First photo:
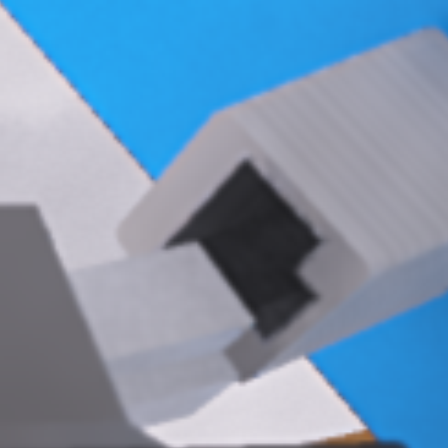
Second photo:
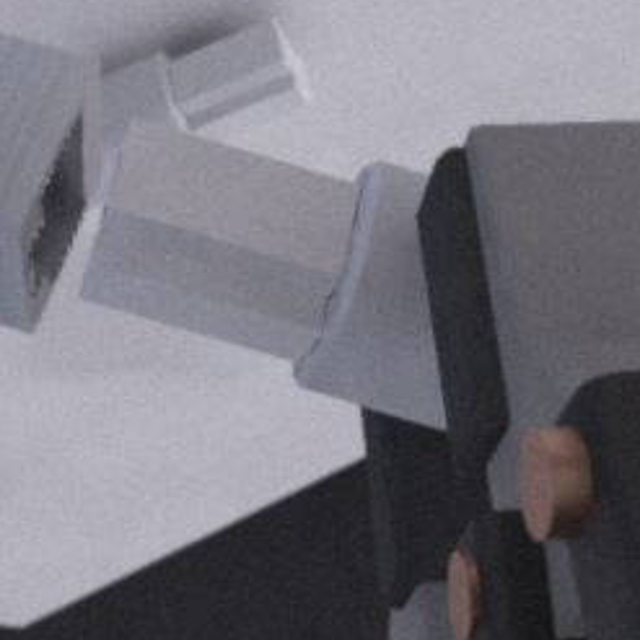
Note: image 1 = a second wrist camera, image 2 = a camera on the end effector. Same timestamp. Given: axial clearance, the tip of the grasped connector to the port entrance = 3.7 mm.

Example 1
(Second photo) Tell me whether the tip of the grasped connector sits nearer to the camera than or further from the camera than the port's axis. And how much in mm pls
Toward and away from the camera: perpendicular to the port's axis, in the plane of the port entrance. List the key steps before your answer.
The second photo: tip at x=103, y=207, port at x=64, y=202
The first photo: tip at x=171, y=330, port at x=231, y=251
Let g be the gap along the axis, d the offset away from the second photo's camera, and s the offset downward in the second photo
s ≈ -0.5 mm
In the second photo it looks 2.5 mm out along the axis: 0.98 g + 0.21 d = 2.5
In the first photo it looks 3.3 mm across the axis (down is positive): -0.73 d + 0.68 s = 3.3
Solving: g = 3.6 mm, d = -5.0 mm
Answer: 5.0 mm nearer
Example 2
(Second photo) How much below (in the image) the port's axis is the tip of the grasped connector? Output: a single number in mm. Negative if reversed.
-0.5
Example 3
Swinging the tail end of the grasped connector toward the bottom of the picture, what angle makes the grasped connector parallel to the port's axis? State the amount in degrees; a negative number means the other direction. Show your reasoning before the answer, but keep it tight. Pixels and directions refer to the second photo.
Tip at x=103, y=207
20 mm back along its center line: x=404, y=296
If it were straight, that would be at x=408, y=301
The difference has a component of 4.2 px toward the top of the picture
At about 16.0 px/mm, that's 4.2 / 16.0 = 0.3 mm
Its tail end leans asin(0.3 / 20) = 1° that way, so its tip points toward the bottom of the picture
Answer: 1
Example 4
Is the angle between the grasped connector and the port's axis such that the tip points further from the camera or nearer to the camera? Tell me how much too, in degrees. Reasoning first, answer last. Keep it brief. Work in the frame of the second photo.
If it were straight, the grasped connector would be seen about 79° from end-on
It's seen about 89° from end-on
Its tail end leans 89 - 79 = 10° further from the camera, so its tip points nearer to the camera
Answer: 10° nearer
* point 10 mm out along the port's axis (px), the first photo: x=110, y=303
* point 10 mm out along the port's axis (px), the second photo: x=205, y=246
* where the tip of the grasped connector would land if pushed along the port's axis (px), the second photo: x=50, y=190
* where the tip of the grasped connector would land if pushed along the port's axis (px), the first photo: x=214, y=311
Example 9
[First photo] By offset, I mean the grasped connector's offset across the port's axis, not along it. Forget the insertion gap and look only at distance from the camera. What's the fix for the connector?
Move it toward the camera.
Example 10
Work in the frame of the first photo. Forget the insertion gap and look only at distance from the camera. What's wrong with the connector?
Too far from the camera.
